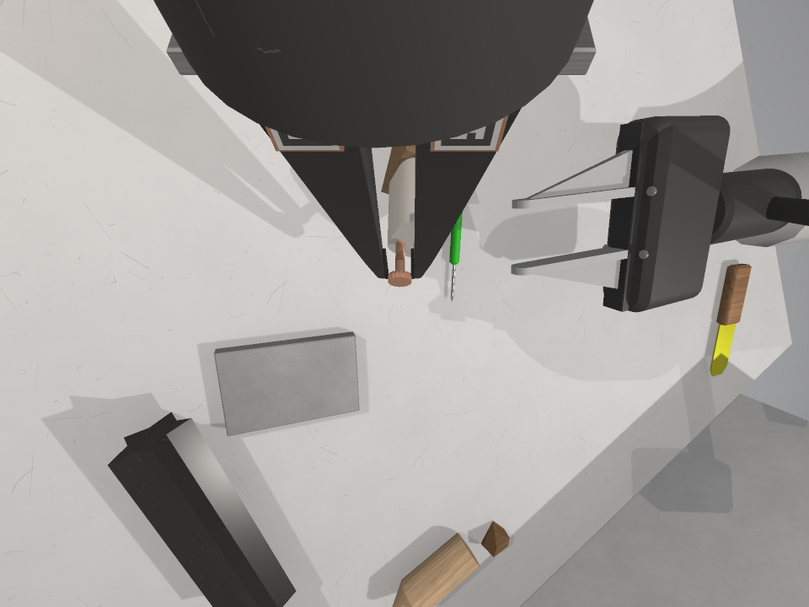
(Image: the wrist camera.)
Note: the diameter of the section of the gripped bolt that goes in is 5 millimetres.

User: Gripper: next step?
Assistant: Swing the gripped bolt's back end 3 deg toward the viewer, pivoting on its tip. Move the gripped bolt 8.0 mm to the right and 5.2 mm away from the viewer. Then guide it straight in.
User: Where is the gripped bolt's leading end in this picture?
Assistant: (400, 243)
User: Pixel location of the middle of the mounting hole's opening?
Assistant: (415, 246)
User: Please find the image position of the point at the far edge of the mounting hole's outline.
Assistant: (415, 249)
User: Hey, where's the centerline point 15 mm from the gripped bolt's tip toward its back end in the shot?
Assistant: (399, 269)
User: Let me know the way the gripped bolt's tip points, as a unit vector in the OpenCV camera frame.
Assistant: [0.00, -0.93, 0.36]
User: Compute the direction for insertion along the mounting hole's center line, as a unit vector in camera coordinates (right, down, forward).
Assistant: [0.00, -0.91, 0.41]
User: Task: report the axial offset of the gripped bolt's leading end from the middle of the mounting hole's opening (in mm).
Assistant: 1.4 mm
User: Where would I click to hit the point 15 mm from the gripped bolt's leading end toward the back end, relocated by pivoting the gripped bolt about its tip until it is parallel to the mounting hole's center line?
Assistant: (399, 268)
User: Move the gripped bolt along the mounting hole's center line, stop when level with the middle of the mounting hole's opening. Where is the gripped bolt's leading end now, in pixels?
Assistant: (400, 240)
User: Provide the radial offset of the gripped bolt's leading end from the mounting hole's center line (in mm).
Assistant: 9.6 mm
